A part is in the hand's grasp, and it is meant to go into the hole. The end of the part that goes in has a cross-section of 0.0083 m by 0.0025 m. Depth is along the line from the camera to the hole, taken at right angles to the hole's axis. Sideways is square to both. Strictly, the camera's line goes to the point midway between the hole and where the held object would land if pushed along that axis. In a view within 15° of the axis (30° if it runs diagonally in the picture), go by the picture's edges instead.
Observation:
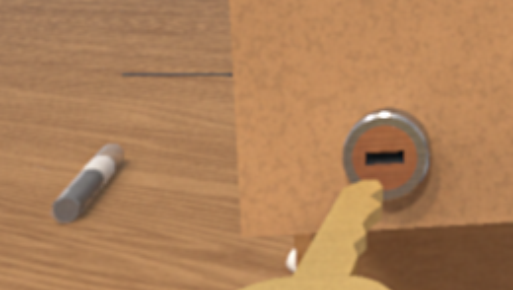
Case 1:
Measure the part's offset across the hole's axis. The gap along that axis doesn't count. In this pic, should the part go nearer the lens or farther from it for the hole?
Farther
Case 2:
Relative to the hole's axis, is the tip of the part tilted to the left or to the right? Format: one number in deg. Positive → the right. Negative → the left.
-1
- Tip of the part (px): [370, 187]
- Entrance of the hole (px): [384, 157]
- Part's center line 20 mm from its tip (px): [341, 244]
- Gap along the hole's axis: 30.0 mm
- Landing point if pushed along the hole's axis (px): [404, 125]
